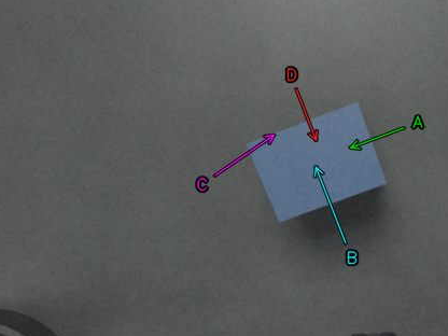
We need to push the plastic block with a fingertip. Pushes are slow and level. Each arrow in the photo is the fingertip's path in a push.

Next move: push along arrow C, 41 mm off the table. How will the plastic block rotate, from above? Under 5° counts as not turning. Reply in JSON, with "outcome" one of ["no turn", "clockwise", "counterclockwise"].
{"outcome": "clockwise"}

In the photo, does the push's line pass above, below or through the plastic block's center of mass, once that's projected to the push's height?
Above it

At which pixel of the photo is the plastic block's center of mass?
[321, 159]

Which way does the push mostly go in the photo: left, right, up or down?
right

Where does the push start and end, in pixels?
From [214, 175] to [274, 135]
